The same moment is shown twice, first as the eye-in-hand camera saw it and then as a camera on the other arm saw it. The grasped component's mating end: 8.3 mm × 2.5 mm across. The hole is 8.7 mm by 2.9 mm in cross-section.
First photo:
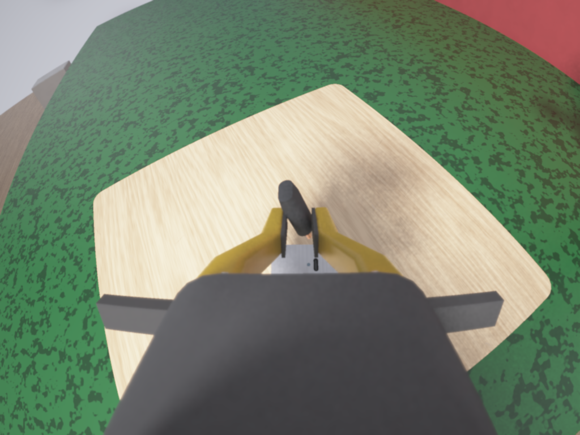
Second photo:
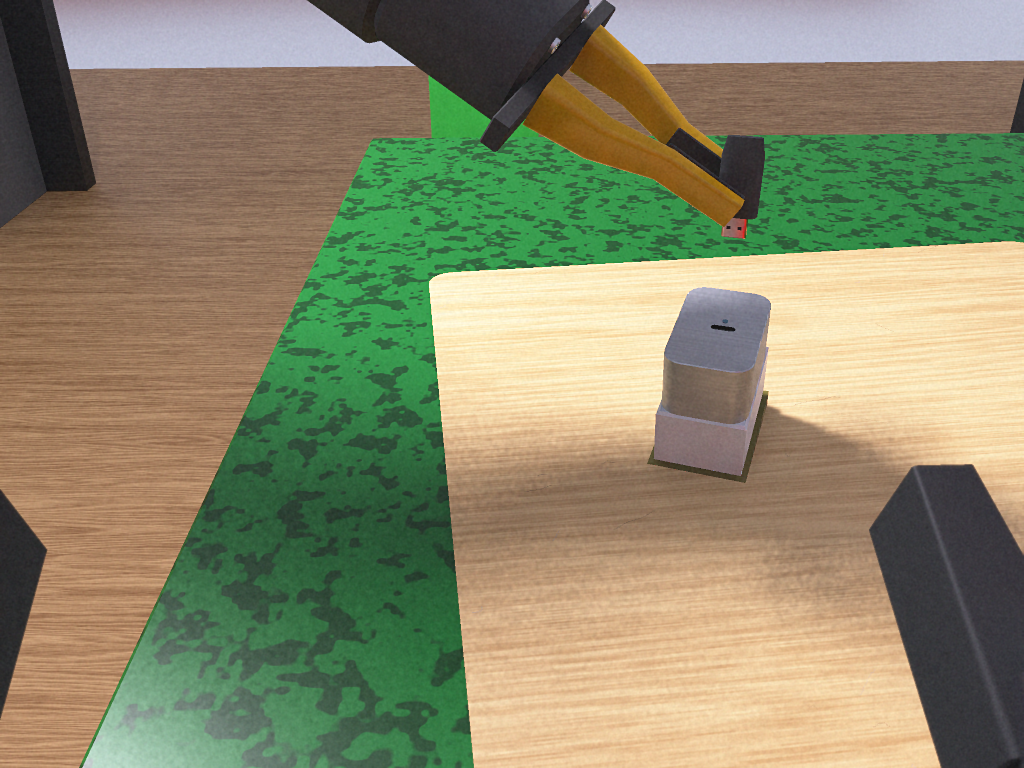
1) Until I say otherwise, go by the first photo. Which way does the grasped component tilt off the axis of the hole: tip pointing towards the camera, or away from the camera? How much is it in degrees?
2° away
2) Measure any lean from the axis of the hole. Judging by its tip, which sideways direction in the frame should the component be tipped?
Left
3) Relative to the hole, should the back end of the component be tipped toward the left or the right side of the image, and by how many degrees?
Toward the right side, 18 degrees
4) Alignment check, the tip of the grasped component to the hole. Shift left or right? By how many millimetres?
4.6 mm right
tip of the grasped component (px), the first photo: [308, 232]
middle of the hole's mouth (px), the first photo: [315, 264]
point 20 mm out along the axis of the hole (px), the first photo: [317, 246]
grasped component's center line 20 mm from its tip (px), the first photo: [295, 208]
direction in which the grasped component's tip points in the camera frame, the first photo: [0.34, 0.55, 0.76]
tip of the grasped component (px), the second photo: [733, 237]
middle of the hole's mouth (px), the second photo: [723, 328]
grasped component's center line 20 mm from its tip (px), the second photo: [740, 176]
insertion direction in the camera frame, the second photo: [0.06, 0.79, 0.61]
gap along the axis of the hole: 33.8 mm
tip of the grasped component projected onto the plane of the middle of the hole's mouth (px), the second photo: [725, 321]
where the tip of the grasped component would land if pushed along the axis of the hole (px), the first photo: [307, 264]
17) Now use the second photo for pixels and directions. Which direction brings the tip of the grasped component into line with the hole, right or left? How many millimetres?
0.6 mm left
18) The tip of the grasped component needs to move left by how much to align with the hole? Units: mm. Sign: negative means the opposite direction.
+0.6
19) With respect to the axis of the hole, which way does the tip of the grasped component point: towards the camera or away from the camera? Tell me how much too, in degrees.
18° towards
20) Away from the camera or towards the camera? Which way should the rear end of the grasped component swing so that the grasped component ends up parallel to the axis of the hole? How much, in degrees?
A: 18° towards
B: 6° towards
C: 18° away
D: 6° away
A
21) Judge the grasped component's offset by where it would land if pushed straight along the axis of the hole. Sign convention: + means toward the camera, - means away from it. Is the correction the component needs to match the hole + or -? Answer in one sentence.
The correction is +.
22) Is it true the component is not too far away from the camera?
No
